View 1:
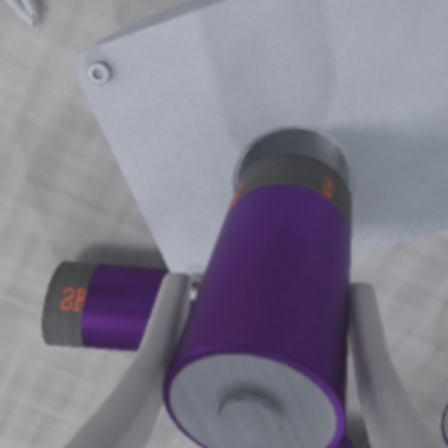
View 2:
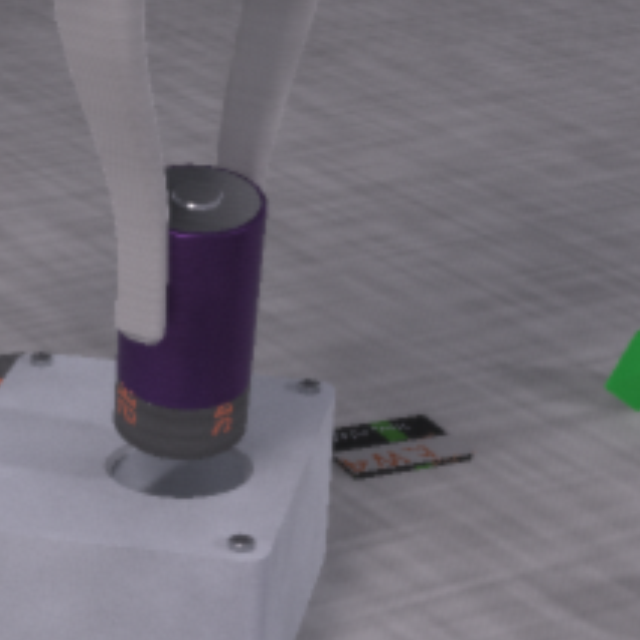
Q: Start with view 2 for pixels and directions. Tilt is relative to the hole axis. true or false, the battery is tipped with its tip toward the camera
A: false
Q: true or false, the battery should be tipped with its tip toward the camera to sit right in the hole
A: true
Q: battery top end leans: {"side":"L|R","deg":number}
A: {"side":"R","deg":2}
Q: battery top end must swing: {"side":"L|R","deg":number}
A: {"side":"L","deg":2}
